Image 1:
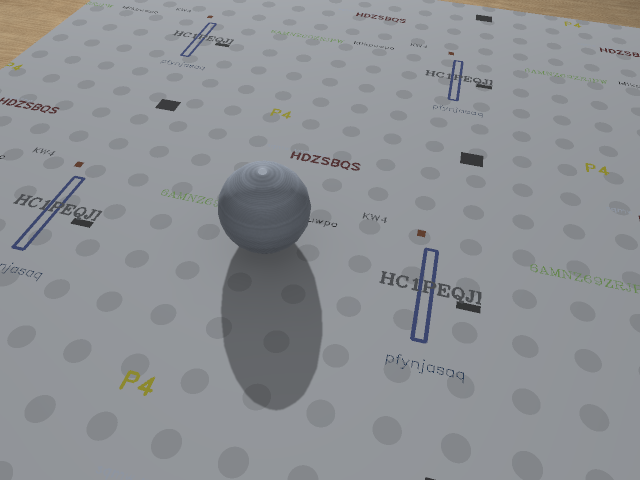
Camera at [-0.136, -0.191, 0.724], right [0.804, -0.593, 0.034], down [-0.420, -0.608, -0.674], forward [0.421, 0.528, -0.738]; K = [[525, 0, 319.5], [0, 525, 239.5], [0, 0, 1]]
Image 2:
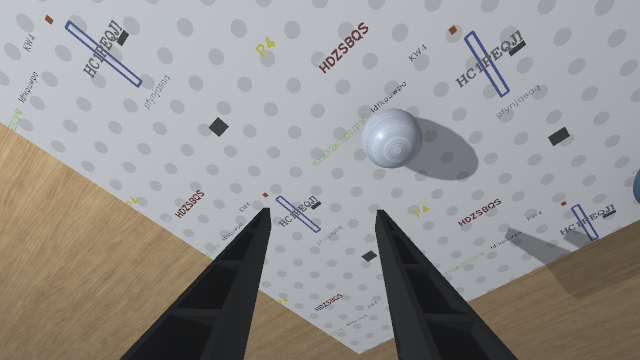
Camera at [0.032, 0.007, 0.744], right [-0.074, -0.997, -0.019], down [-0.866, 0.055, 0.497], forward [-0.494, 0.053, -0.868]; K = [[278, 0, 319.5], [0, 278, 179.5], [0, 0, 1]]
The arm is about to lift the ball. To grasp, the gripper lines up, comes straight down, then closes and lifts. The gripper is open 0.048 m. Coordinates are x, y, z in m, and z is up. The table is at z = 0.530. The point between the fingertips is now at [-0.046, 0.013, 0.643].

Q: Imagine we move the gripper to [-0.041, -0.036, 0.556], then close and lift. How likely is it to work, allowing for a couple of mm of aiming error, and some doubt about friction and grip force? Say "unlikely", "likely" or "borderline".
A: likely
